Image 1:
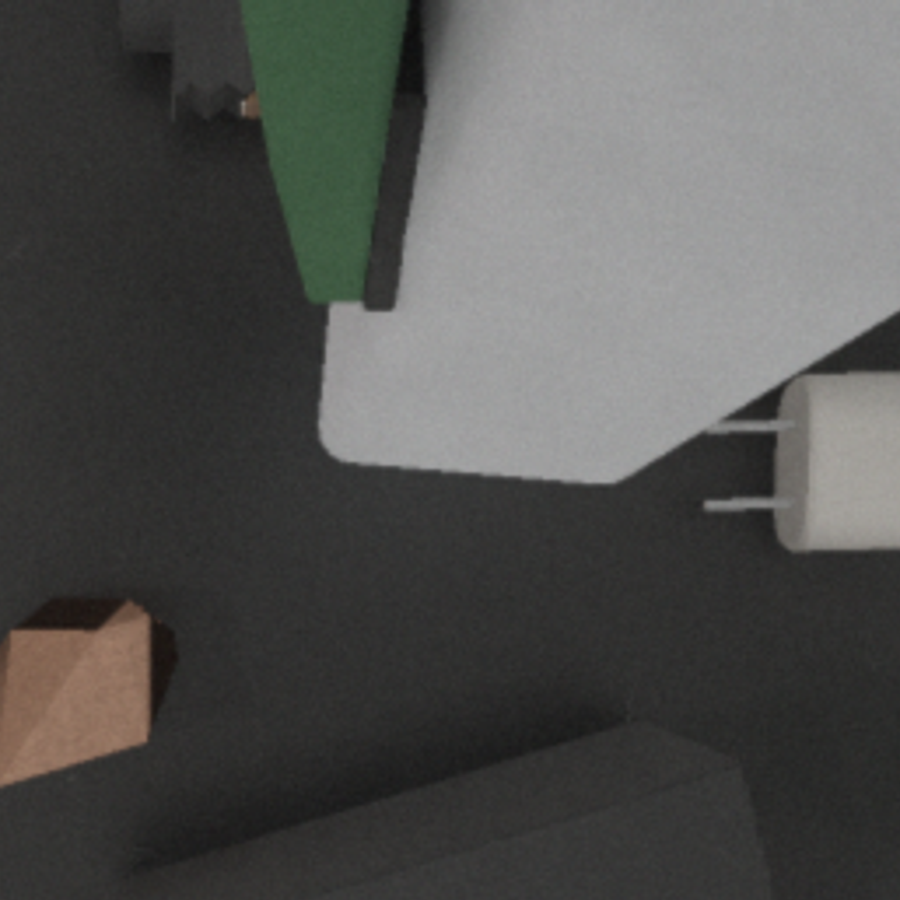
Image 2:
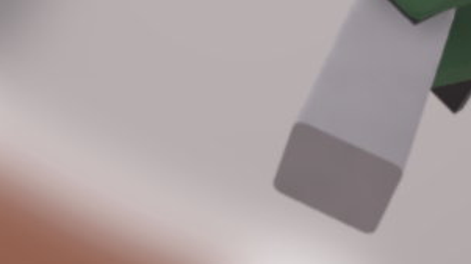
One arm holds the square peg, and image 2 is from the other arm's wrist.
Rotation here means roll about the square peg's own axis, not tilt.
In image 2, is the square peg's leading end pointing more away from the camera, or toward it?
Toward
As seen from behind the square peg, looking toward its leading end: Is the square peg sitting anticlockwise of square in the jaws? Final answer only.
No
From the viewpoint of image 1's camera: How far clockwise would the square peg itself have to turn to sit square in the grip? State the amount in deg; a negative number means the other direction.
-5
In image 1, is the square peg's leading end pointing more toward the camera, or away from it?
Away
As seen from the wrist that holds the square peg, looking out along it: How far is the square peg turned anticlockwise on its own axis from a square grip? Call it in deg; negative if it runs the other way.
-5
